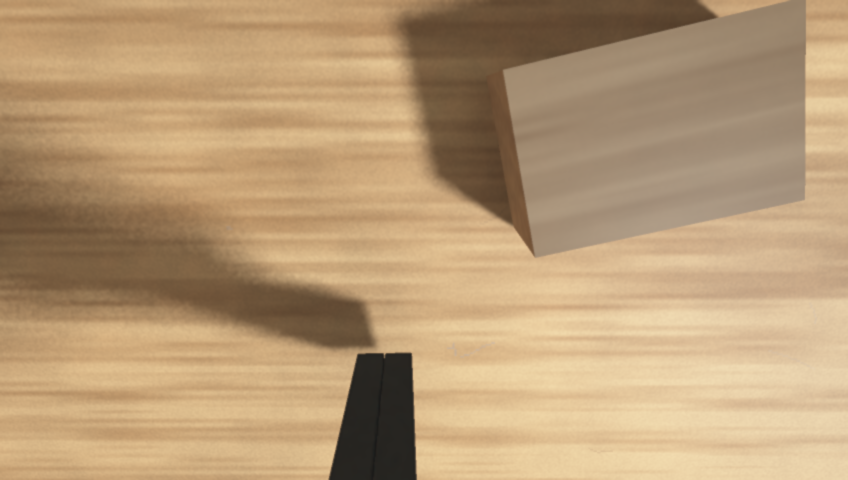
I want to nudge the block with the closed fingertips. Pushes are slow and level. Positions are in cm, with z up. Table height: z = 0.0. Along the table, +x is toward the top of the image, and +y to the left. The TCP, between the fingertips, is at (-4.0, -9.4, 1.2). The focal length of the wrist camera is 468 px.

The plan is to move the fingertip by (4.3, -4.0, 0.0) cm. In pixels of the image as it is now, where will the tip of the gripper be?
(577, 188)

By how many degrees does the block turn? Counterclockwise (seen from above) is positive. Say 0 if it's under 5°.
0

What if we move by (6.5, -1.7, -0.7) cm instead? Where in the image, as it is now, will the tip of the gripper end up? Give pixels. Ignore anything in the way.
(461, 78)

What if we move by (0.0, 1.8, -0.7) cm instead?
(316, 357)
